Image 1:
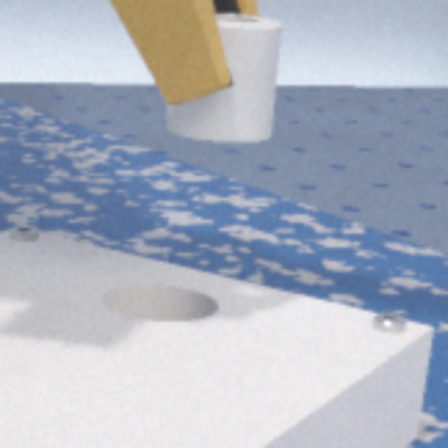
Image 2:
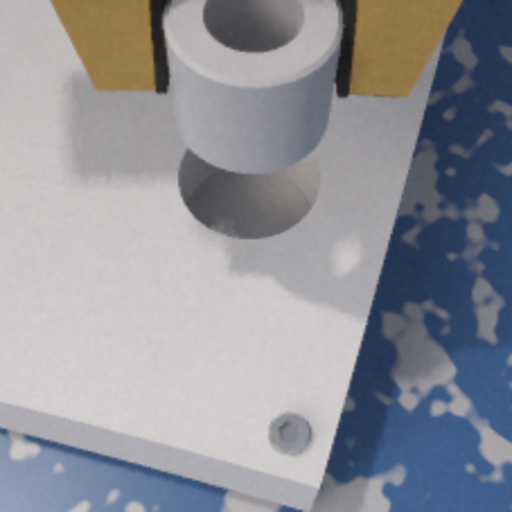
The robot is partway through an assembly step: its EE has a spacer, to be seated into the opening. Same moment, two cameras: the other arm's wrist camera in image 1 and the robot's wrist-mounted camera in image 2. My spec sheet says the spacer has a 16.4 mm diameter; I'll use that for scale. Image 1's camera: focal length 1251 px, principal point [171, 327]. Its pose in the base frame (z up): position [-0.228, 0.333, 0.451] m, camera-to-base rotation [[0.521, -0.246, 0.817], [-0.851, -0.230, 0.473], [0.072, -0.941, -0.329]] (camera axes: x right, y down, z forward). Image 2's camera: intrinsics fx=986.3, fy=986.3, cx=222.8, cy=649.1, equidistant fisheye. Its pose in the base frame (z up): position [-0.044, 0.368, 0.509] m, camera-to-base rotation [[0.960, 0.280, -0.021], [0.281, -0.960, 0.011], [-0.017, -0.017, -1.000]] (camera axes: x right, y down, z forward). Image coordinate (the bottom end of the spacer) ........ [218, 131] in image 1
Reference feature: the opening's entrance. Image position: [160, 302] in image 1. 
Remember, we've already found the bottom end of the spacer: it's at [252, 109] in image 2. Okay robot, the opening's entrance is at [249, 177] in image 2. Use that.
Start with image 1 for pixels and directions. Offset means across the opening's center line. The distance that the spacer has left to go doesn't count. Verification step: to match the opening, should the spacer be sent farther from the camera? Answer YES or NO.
YES
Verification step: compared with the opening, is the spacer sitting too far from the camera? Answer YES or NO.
NO
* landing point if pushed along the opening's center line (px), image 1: [203, 308]
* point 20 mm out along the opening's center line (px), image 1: [169, 183]
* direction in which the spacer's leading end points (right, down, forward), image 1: [-0.07, 0.94, 0.33]
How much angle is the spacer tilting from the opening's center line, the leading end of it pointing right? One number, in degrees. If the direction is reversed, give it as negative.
0
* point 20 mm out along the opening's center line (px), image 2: [250, 99]
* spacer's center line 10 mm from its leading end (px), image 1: [223, 66]
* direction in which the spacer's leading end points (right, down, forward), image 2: [0.02, 0.02, 1.00]
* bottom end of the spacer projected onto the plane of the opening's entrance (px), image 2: [249, 223]
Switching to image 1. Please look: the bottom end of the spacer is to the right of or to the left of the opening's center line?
right
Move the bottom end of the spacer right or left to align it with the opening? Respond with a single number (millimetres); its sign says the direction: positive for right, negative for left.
-7
